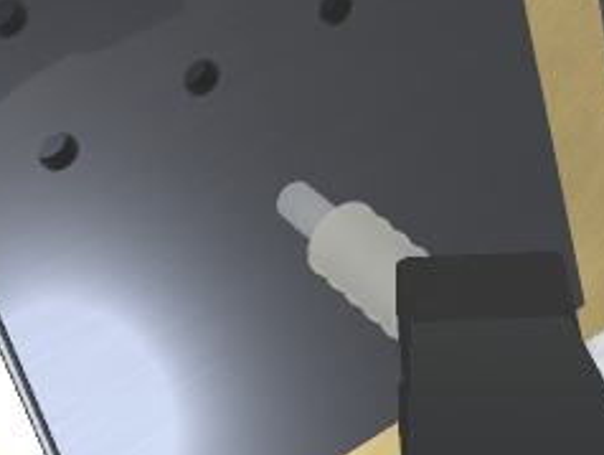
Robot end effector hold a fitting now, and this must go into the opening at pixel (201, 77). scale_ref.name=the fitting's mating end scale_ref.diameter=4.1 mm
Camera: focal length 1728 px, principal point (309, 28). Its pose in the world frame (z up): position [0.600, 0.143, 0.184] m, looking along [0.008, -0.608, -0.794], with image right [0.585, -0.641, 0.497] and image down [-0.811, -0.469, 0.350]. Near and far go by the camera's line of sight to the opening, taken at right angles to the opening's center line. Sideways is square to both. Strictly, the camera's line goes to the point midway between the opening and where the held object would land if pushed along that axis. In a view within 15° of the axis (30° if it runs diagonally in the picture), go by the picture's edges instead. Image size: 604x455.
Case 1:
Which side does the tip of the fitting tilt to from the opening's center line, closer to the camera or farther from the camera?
Closer
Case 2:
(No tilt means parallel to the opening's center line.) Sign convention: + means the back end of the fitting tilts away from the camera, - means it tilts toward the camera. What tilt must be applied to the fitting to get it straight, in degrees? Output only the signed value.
-7
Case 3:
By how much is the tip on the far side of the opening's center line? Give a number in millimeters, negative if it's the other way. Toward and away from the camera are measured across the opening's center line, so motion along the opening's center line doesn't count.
-6.2
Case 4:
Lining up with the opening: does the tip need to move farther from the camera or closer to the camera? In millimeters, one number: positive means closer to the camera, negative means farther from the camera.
-6.2
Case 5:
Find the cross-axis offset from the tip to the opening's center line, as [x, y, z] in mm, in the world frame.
[2.9, -6.5, 0.0]
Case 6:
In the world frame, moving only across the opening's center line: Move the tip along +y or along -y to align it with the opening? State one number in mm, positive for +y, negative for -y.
-6.5
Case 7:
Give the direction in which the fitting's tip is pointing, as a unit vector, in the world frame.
[-0.01, 0.12, -0.99]
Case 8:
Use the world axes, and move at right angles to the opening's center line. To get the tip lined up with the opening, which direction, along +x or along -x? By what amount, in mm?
+x, 2.9 mm
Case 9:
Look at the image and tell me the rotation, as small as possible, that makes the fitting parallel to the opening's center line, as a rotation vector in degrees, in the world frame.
[-7, 0, 0]
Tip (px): (292, 198)
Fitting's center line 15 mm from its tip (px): (383, 273)
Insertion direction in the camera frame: [-0.50, -0.35, 0.79]
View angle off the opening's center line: 36°
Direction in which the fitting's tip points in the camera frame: [-0.58, -0.40, 0.71]
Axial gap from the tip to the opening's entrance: 34.2 mm
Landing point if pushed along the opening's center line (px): (149, 72)
